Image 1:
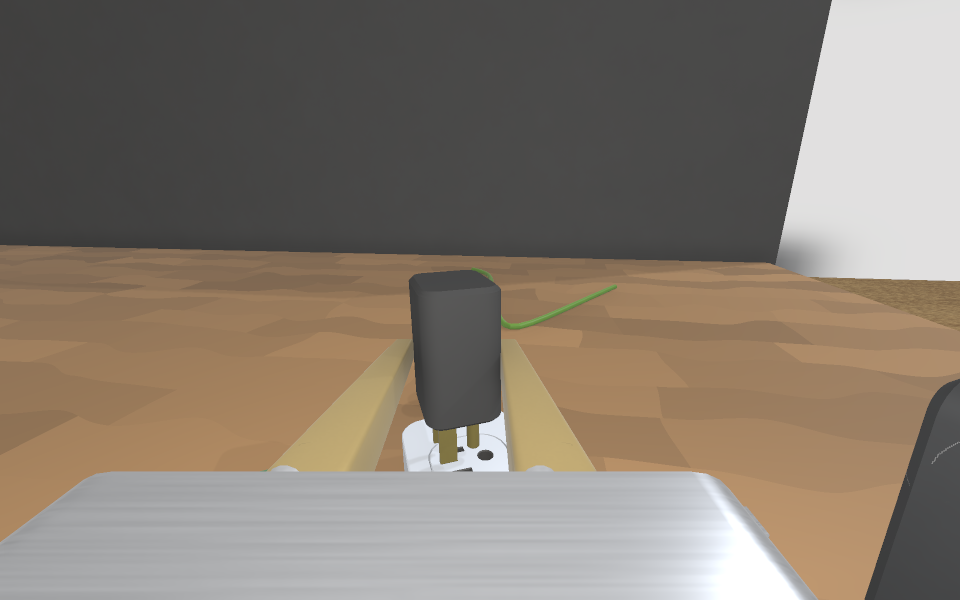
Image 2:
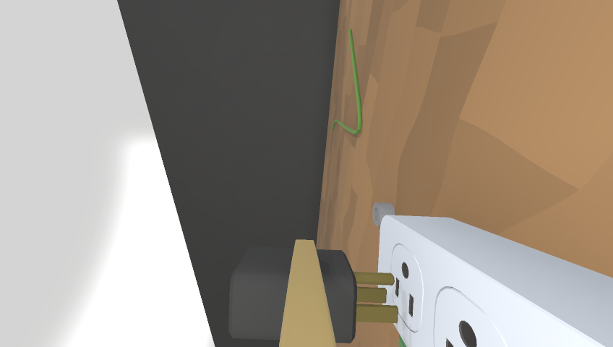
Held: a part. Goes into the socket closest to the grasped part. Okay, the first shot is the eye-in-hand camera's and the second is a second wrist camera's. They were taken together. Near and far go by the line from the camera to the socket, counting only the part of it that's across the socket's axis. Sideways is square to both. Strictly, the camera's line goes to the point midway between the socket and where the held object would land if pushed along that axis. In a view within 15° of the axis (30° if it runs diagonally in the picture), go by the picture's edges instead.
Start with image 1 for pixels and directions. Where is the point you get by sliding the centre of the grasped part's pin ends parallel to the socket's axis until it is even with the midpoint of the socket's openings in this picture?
(458, 458)
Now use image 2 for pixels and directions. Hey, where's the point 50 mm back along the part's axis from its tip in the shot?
(276, 287)
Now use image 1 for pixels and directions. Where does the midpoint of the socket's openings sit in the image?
(470, 458)
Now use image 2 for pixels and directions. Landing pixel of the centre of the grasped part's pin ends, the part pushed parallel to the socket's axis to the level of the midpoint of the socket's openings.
(402, 293)
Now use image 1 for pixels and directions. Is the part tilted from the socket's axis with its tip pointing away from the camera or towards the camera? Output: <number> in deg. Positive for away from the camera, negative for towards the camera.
-1
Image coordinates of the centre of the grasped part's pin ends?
(458, 448)
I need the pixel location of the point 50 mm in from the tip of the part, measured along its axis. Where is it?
(453, 323)
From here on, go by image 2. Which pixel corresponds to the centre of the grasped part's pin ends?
(392, 292)
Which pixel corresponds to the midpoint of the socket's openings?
(404, 284)
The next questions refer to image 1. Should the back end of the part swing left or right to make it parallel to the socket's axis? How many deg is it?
Right, 1°
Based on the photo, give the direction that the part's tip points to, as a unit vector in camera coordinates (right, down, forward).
[0.02, 0.96, 0.28]
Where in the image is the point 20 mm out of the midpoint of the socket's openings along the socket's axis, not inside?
(470, 412)
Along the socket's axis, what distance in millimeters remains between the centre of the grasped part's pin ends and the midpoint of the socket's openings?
4.6 mm
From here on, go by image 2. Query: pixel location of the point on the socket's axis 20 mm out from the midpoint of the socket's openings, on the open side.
(357, 282)
